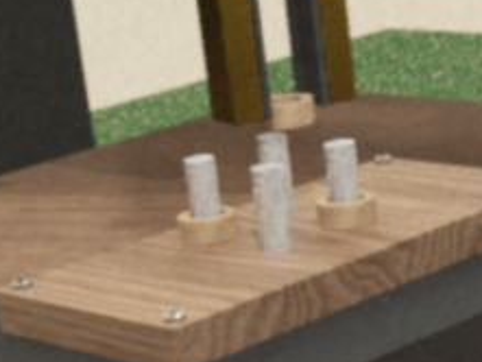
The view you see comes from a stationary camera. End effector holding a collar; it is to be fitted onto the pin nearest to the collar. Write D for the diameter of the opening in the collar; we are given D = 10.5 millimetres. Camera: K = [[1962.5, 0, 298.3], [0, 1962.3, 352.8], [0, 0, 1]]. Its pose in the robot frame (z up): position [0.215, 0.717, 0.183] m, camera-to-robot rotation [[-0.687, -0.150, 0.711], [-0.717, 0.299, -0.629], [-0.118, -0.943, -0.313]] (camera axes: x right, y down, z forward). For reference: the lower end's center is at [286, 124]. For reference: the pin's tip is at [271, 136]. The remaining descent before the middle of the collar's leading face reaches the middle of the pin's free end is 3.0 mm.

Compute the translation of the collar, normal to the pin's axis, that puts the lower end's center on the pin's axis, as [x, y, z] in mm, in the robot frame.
[3.5, 3.3, 0.0]
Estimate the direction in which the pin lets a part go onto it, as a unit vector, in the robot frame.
[0.00, 0.00, -1.00]
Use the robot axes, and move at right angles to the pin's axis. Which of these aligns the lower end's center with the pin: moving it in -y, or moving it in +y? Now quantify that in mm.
3 mm +y
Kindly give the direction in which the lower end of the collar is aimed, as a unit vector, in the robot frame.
[0.00, 0.00, -1.00]
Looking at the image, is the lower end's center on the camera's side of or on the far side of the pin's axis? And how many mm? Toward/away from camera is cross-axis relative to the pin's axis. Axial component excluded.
Can't tell exactly from this view: somewhere between 2 mm to the camera's side and 11 mm to the far side. A closer look or another angle would help.
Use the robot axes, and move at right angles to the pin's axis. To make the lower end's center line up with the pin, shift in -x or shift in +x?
+x
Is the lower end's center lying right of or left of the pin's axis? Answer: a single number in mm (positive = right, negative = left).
5
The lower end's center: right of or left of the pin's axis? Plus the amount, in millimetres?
5 mm right
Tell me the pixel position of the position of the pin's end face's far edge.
[270, 133]
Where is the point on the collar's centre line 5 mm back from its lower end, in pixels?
[284, 106]
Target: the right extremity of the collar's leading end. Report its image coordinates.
[315, 120]
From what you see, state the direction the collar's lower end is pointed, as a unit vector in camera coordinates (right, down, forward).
[0.12, 0.94, 0.31]
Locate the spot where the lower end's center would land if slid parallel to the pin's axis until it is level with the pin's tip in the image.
[288, 134]
